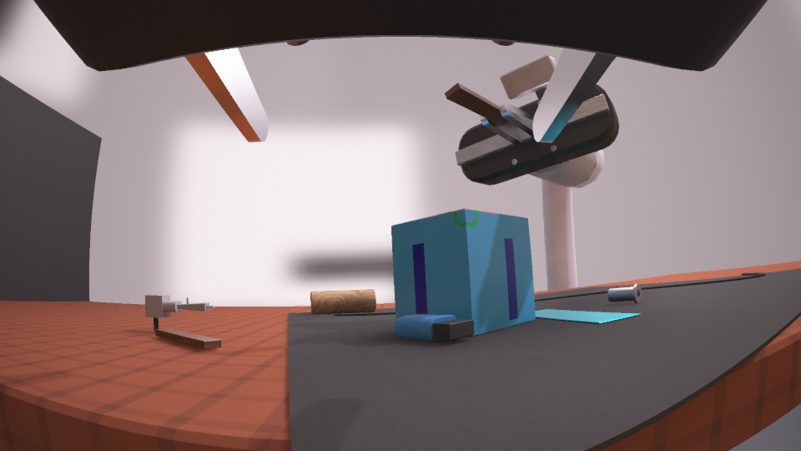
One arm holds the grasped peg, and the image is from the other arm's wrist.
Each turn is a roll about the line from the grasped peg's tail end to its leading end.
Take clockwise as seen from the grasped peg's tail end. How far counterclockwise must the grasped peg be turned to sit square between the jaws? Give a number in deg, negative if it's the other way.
12.3

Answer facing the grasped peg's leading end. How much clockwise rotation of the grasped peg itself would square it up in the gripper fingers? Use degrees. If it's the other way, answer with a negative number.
12.3

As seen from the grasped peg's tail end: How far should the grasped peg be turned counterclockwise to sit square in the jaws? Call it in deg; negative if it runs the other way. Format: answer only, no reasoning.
12.3

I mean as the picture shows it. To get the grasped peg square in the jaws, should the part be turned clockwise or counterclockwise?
Clockwise
